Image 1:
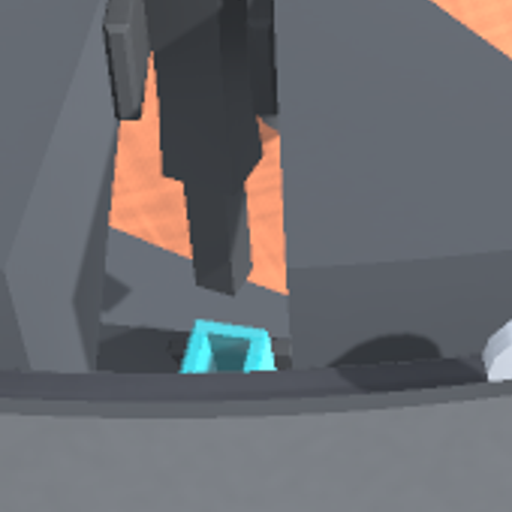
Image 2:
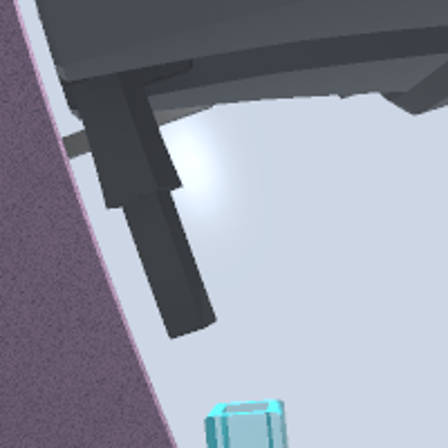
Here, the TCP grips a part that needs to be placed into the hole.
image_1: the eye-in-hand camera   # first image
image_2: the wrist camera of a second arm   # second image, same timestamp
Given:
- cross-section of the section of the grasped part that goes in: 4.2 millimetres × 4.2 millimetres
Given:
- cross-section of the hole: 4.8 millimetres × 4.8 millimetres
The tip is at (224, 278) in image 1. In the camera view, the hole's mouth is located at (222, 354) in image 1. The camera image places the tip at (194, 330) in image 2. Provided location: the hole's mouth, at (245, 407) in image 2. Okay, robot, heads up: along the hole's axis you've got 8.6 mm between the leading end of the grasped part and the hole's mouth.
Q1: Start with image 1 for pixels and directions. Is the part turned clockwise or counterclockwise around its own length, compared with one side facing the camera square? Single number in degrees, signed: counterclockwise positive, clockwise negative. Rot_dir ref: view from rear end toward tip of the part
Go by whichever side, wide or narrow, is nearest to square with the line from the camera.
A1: -30
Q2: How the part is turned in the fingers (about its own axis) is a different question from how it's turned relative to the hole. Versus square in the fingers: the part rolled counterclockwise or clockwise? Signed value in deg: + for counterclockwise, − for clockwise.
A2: -25
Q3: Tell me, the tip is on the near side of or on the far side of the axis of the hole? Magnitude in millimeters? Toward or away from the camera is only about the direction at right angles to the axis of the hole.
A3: far side, 4.2 mm
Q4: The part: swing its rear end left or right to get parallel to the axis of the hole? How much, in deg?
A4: left, 5 degrees
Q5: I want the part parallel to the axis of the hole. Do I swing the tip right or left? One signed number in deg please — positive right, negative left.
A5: 5
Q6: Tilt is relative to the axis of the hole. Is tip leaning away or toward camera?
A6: toward
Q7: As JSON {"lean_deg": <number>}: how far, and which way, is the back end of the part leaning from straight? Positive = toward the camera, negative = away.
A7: {"lean_deg": -14}
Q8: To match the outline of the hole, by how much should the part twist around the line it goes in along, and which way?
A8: Anticlockwise, 11°.
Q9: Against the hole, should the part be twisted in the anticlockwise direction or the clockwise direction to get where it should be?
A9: anticlockwise
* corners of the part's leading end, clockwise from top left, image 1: (214, 260), (252, 270), (234, 298), (195, 286)
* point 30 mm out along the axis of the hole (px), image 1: (179, 202)
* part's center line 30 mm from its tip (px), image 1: (200, 31)
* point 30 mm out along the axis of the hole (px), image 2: (221, 125)
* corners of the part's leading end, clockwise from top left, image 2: (169, 340), (183, 332), (217, 321), (204, 328)
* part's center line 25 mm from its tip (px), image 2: (116, 110)
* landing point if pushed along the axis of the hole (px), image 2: (201, 410)
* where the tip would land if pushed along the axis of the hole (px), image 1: (234, 317)
